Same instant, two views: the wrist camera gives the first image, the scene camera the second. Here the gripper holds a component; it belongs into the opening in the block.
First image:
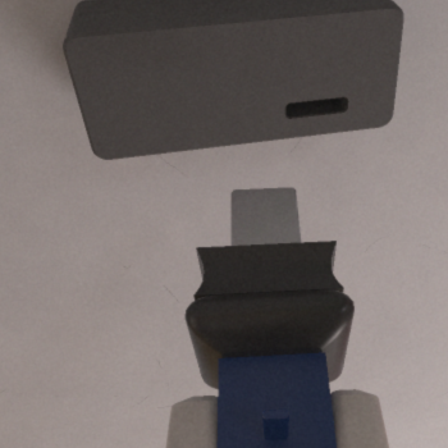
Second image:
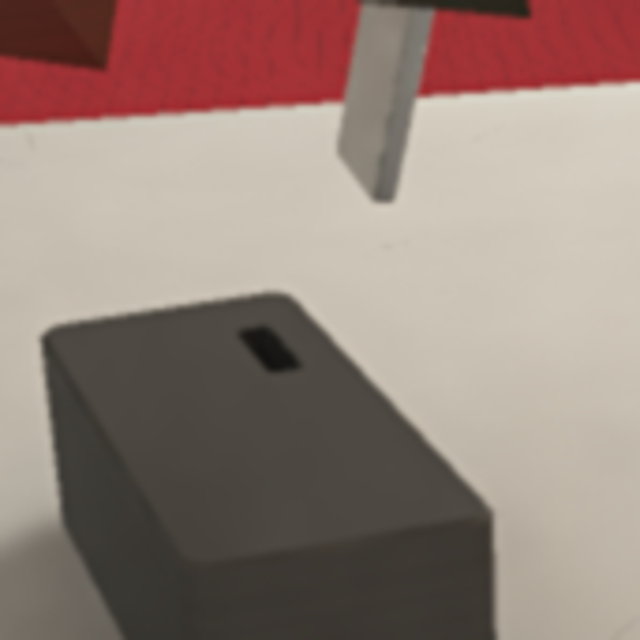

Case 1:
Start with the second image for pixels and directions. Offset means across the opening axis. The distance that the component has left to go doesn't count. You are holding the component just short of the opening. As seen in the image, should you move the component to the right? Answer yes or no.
No
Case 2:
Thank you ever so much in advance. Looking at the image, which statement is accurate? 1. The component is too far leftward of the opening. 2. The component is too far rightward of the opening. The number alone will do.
2
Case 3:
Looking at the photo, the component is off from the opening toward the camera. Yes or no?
Yes
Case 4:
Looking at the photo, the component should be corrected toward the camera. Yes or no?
No
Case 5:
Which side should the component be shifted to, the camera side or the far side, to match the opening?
The far side, 15 mm.
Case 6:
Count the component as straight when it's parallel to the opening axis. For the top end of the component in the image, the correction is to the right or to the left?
left
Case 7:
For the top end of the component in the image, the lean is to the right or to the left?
right
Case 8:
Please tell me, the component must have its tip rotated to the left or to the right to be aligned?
To the right.
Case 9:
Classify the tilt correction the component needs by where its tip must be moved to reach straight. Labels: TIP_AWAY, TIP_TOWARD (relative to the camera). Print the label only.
TIP_TOWARD
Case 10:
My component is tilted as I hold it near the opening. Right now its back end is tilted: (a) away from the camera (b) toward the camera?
b
